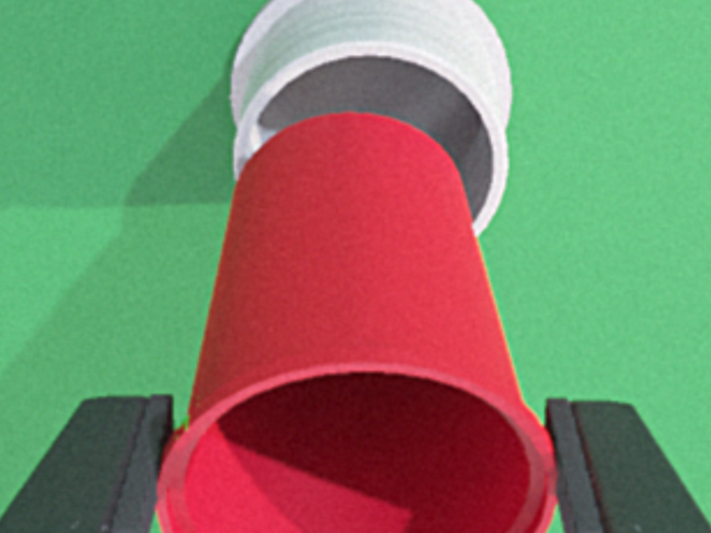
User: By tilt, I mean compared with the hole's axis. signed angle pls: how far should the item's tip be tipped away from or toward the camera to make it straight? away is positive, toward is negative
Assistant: +8°

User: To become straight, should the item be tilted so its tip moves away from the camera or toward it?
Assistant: It should be tilted so its tip moves away from the camera.

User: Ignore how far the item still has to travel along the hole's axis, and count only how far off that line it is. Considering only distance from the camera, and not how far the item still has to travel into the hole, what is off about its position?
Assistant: It is too far from the camera

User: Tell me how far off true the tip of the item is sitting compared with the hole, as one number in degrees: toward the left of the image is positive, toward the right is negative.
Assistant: 2°

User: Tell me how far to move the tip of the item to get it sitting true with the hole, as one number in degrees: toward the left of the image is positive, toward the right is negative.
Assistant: -2°

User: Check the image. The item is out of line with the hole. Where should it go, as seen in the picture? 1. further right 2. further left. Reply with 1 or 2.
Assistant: 1

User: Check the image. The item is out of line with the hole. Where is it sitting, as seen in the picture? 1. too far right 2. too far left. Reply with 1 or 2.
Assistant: 2
